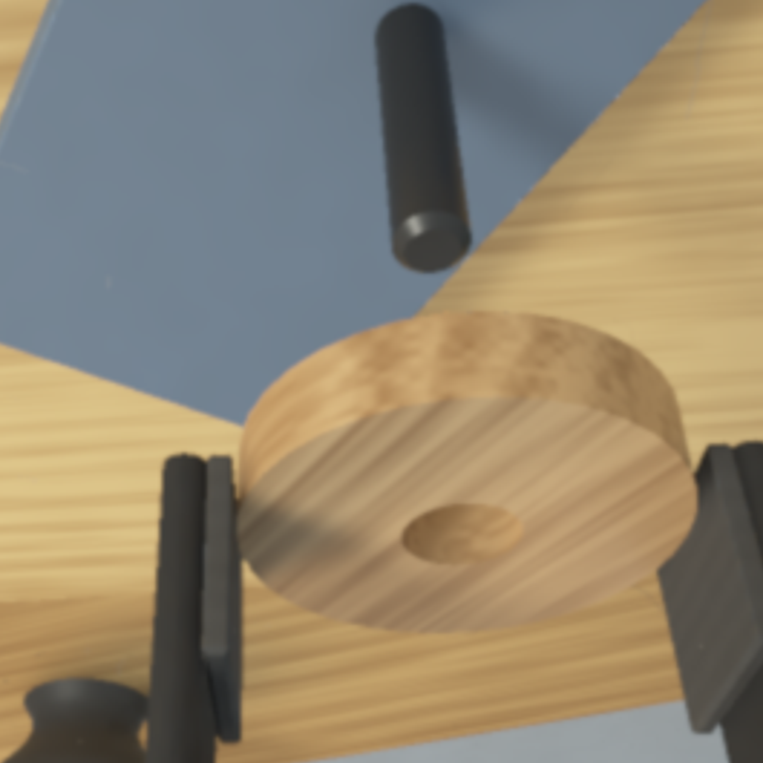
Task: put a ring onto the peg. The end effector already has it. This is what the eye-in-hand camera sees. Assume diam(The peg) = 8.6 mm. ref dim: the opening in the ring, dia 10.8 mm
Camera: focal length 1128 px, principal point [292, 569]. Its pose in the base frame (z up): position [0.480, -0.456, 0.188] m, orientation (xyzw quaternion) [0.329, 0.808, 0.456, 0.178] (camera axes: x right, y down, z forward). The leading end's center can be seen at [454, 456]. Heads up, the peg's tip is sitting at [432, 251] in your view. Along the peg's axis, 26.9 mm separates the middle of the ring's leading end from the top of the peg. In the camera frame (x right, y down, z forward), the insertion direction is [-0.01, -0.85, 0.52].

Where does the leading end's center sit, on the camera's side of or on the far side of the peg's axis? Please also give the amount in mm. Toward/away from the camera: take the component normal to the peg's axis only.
0 mm
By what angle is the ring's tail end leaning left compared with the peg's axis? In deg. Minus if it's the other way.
1
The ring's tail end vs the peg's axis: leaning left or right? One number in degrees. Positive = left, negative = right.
1
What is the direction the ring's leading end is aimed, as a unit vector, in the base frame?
[-0.04, -0.02, -1.00]
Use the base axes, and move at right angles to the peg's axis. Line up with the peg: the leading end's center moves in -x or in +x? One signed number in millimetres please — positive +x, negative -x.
0
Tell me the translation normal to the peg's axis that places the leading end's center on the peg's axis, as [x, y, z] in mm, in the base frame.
[0.0, 0.0, 0.0]
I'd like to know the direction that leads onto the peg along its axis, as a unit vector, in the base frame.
[0.00, 0.00, -1.00]
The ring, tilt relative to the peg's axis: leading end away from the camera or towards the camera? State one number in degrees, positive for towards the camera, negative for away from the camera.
2
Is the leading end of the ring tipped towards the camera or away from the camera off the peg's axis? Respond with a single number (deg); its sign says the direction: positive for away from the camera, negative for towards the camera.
-2
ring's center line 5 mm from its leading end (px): [458, 501]
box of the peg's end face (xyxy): [403, 229, 461, 273]
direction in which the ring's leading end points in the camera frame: [0.00, -0.88, 0.48]
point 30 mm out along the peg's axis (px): [457, 483]
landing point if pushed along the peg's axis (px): [432, 251]
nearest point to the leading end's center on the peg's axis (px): [454, 456]
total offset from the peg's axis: 0 mm
